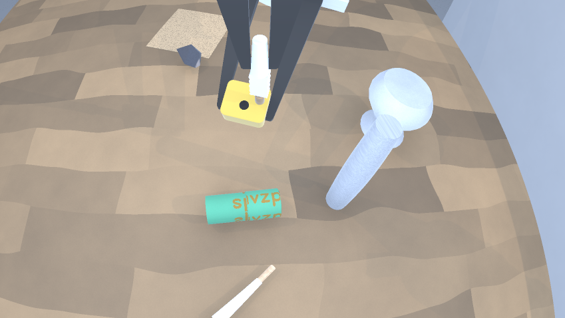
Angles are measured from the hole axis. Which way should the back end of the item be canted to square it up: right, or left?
It should be canted left.

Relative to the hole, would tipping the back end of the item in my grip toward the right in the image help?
No

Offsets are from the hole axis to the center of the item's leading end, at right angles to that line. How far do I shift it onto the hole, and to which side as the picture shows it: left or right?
10.4 mm to the left

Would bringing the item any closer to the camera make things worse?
No

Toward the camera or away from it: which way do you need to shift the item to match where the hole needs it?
Toward

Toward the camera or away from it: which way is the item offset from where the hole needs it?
Away

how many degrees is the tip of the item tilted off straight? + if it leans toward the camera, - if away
+12.8°

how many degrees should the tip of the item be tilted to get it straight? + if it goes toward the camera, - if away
-12.8°
